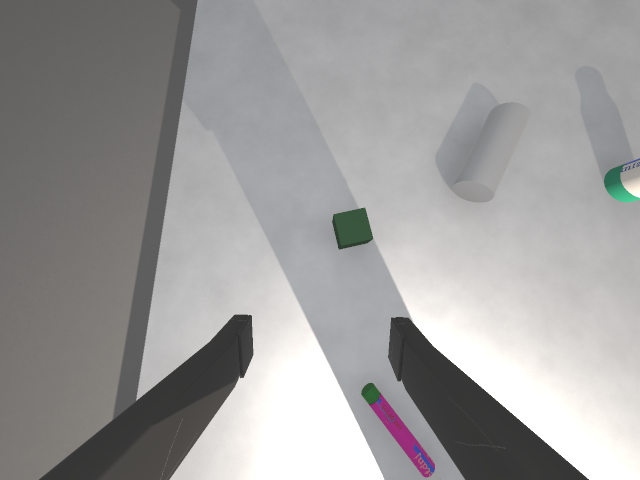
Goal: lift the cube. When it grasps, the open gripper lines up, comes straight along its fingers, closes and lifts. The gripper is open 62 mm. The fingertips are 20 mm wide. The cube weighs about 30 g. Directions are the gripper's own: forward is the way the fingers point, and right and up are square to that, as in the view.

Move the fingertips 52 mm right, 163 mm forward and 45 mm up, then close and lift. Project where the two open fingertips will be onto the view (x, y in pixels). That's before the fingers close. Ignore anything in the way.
(342, 210) and (399, 211)

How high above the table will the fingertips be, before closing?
9 mm

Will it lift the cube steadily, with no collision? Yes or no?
No
